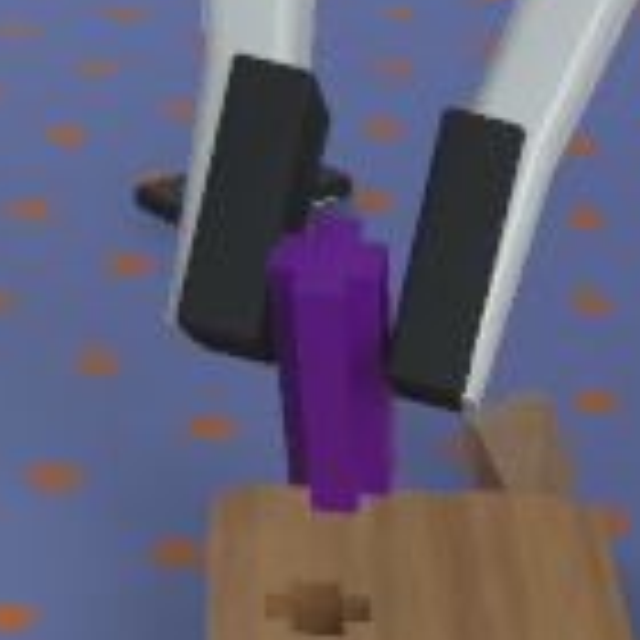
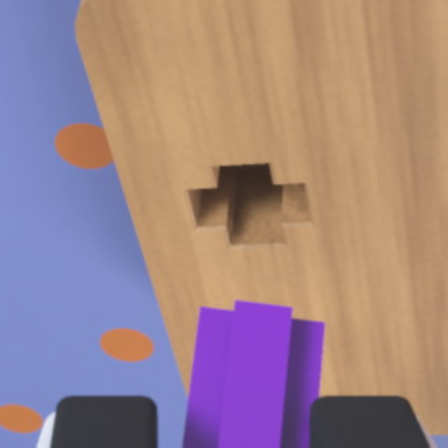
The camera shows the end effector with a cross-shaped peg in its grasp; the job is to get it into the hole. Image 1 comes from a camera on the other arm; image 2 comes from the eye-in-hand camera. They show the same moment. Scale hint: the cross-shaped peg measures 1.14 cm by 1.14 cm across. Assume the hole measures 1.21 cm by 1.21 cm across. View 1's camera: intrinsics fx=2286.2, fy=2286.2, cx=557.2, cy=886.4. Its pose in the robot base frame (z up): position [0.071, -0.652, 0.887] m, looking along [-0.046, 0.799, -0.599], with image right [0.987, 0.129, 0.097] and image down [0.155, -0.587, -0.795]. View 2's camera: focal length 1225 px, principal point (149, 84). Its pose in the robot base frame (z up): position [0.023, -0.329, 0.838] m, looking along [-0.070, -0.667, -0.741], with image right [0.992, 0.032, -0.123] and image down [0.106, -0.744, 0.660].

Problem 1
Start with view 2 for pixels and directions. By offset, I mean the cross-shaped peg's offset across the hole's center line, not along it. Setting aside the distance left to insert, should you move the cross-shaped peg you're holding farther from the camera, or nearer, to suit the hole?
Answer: Farther
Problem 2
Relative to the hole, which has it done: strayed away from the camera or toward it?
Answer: toward
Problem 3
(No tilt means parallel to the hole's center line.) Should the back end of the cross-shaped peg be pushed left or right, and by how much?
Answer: Right, 2°
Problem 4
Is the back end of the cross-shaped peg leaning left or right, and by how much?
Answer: Left, 2°
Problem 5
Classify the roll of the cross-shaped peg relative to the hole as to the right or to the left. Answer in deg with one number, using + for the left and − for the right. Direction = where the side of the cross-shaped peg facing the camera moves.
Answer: -12
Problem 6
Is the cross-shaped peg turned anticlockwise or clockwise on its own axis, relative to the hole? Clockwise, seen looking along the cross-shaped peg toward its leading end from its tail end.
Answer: clockwise
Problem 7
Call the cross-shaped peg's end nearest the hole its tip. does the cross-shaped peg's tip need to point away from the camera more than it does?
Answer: yes
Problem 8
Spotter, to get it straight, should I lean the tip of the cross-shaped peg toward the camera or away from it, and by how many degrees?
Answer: Away from the camera, 20°
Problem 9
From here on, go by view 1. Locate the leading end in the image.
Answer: (343, 474)
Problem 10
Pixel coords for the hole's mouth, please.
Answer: (317, 605)
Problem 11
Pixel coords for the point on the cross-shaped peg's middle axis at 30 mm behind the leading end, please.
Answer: (328, 271)
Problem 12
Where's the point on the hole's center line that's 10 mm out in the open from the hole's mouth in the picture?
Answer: (320, 529)
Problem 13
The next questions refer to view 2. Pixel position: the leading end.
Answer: (261, 322)
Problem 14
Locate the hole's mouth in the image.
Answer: (249, 208)
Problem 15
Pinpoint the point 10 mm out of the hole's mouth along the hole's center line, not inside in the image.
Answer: (242, 283)
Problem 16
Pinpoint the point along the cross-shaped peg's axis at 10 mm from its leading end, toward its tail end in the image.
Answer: (249, 430)
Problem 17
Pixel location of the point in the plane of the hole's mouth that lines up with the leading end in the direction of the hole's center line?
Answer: (269, 196)
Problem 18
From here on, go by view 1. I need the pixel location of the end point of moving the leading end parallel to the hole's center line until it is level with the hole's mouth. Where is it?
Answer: (337, 599)
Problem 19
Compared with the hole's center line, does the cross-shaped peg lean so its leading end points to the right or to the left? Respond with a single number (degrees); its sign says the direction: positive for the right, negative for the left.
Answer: 5
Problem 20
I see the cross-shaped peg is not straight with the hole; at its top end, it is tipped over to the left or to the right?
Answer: It is tipped to the left.
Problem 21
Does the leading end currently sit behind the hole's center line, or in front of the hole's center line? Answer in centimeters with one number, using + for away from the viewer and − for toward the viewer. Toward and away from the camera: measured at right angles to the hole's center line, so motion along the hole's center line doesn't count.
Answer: 0.17
